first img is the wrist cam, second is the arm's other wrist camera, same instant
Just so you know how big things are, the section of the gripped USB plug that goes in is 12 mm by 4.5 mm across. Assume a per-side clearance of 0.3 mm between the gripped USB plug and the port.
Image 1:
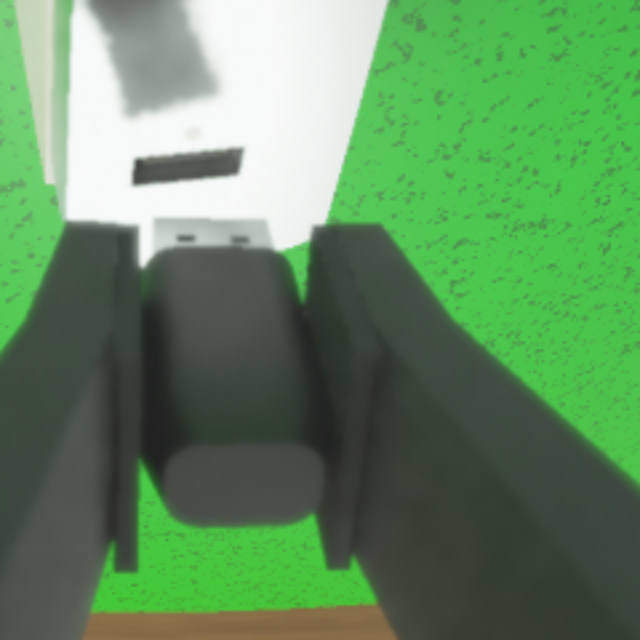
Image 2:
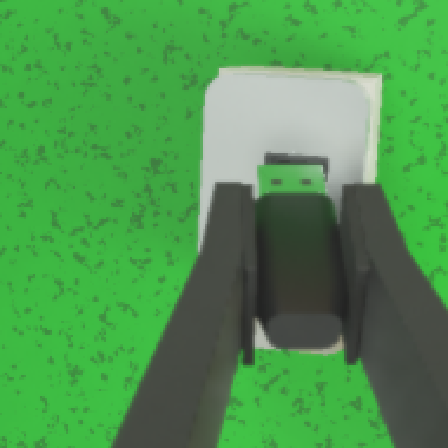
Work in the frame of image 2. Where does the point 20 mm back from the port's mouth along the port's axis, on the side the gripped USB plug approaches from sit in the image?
(281, 181)
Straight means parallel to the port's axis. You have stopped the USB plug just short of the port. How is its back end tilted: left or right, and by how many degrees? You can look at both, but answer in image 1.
Left, 3.8°
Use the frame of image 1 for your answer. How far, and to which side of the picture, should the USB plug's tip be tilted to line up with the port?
3.8° to the left
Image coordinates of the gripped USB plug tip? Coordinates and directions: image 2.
(289, 174)
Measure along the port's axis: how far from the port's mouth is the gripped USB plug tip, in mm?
9.8 mm
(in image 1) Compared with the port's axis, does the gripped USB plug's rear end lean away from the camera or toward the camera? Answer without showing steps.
toward
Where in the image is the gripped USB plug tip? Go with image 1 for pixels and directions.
(208, 235)
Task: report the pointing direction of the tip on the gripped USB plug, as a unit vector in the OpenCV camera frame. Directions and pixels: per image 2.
[0.00, -0.61, 0.79]
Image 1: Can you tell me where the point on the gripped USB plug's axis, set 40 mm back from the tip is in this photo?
(241, 471)
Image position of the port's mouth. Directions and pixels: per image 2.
(296, 167)
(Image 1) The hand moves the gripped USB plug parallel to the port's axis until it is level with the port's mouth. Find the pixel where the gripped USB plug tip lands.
(187, 166)
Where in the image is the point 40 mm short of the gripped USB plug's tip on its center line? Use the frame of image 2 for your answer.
(303, 323)
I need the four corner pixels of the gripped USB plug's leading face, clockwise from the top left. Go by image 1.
(151, 214), (267, 216), (265, 255), (150, 254)
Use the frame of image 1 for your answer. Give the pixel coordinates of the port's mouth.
(187, 166)
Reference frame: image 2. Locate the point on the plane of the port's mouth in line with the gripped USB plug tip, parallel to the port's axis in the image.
(295, 168)
